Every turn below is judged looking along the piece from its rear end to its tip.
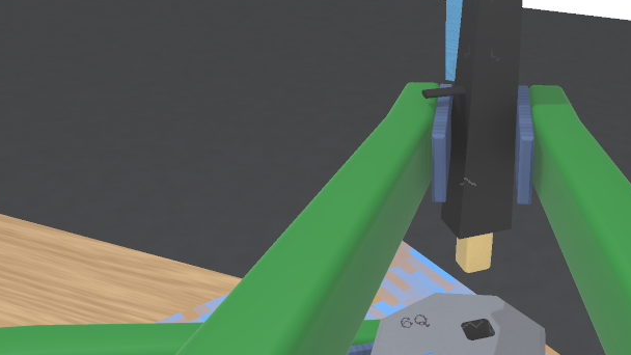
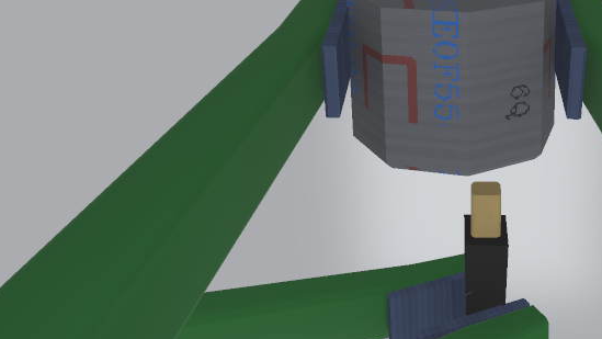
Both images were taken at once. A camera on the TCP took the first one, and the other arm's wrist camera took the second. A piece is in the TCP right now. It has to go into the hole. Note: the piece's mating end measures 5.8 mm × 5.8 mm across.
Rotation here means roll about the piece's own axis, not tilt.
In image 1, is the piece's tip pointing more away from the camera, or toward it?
away
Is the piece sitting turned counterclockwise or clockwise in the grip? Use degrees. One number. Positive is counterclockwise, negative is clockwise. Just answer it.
27.2
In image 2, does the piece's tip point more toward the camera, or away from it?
toward
